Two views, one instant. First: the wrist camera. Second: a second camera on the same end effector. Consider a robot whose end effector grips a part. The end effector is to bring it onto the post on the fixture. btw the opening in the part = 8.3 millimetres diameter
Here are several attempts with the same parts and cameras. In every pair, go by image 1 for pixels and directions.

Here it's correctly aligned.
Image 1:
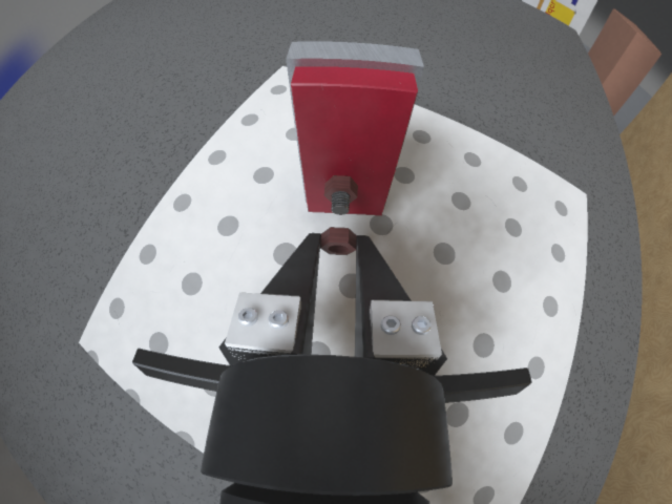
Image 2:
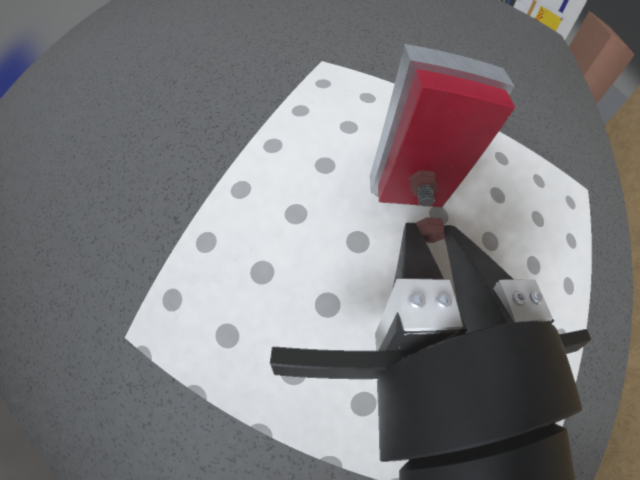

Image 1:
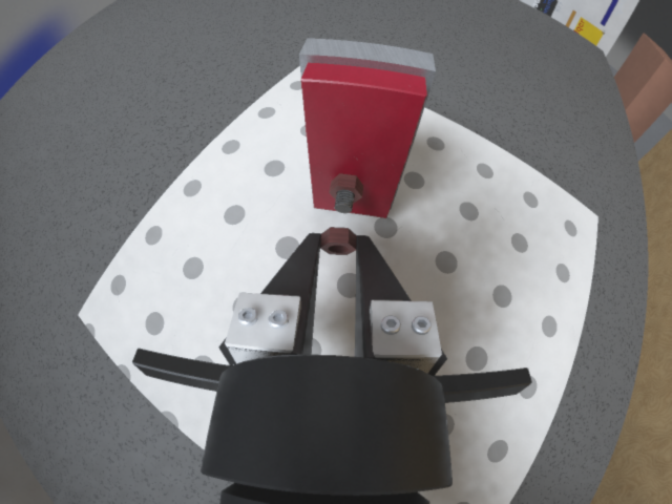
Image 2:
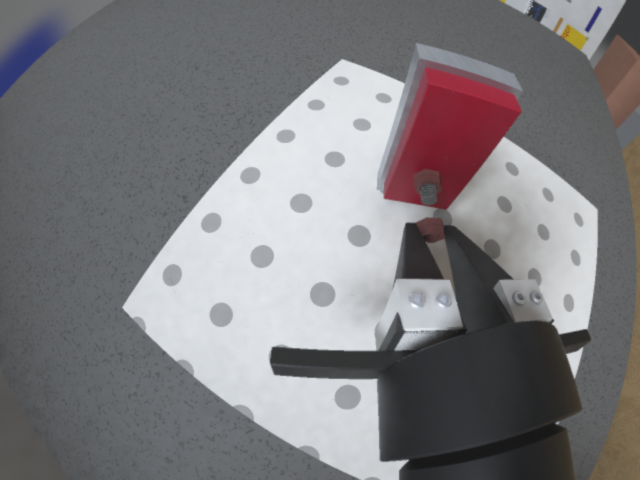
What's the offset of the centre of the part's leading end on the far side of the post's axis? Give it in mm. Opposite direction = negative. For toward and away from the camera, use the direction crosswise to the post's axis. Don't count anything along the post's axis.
0.0
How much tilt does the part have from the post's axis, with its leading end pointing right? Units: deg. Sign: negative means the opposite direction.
-6

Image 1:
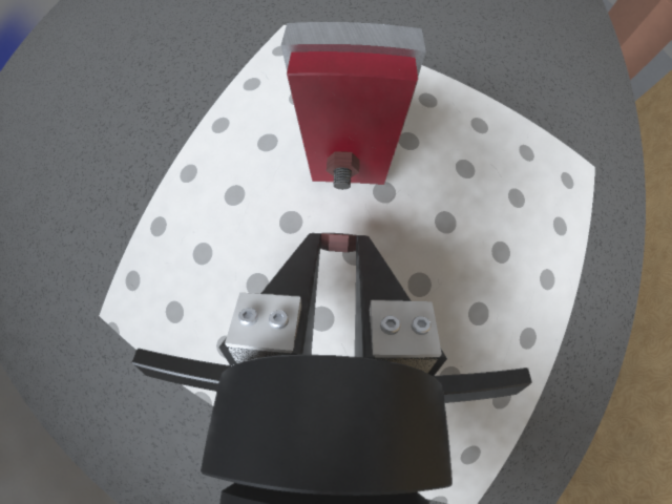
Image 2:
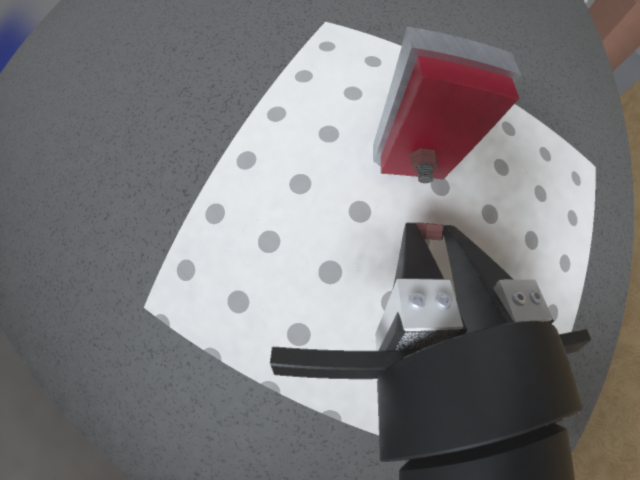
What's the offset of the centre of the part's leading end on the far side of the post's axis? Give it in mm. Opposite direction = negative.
-2.6
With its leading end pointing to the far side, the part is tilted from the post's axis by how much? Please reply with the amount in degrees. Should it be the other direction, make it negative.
-17
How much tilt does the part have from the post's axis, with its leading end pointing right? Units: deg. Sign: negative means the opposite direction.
0

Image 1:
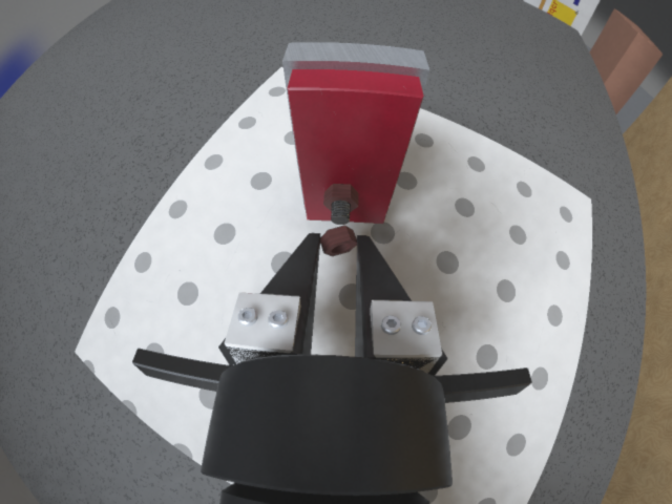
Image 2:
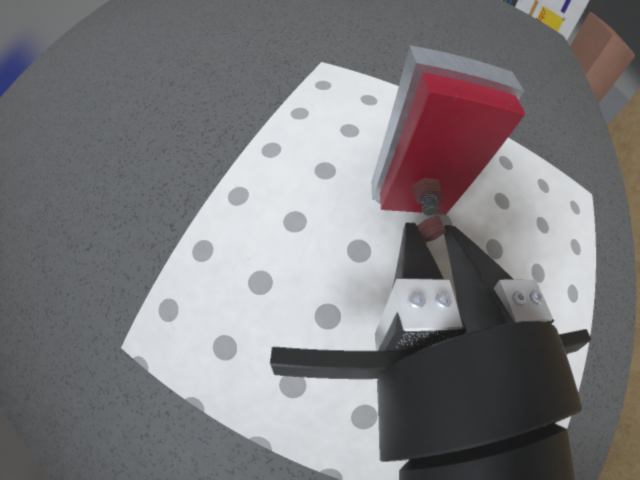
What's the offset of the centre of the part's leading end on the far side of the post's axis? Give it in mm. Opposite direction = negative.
3.0
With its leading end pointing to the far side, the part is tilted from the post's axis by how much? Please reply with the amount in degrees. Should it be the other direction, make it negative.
0
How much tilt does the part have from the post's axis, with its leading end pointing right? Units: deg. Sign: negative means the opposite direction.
-20
